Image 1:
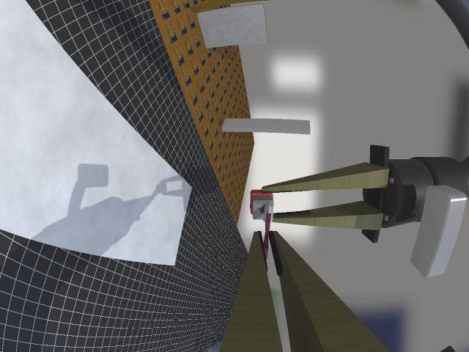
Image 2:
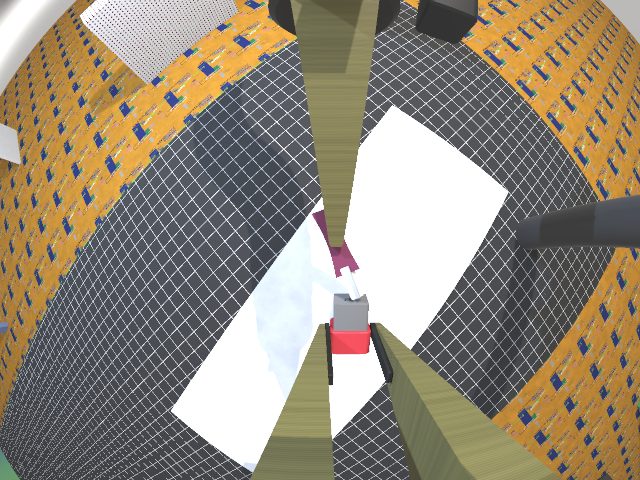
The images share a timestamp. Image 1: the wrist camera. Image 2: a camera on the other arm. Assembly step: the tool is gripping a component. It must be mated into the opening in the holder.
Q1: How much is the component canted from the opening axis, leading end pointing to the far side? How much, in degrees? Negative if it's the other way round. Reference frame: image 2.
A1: -7
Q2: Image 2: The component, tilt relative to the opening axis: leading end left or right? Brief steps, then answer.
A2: Leading end at [357, 297]
30 mm back along its center line: [332, 233]
If it were straight, that would be at [359, 228]
The difference has a component of 26.9 px left
At about 2.36 px/mm, that's 26.9 / 2.36 = 11.4 mm
Its tail end leans asin(11.4 / 30) = 22° that way, so its leading end points right
Answer: Right
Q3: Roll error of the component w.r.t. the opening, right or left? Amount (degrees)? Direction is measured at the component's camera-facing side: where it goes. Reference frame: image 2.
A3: Unclear from this view: probably between 12 deg left and 17 deg right. I'd look again from closer, or from another side.
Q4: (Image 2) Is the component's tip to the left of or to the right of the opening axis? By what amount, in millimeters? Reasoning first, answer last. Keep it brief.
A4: Leading end at [357, 297], opening at [350, 298]
Gap along the axis ≈ 2.0 mm
Pushed straight in, it lands at [357, 302]
Its miss has a component of 6.5 px right
Scale that way ≈ 2.25 px/mm
Offset = 6.5 / 2.25 = 2.9 mm
Answer: 2.9 mm right
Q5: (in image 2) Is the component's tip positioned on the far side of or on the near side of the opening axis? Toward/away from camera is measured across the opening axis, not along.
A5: Near side
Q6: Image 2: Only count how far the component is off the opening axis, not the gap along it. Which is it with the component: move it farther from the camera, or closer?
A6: Move it farther from the camera, 3.8 mm.
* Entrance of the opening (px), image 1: [263, 210]
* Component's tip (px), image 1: [269, 207]
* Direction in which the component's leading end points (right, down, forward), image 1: [0.18, -0.55, 0.81]
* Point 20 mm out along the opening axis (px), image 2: [351, 255]
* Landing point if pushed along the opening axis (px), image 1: [268, 206]
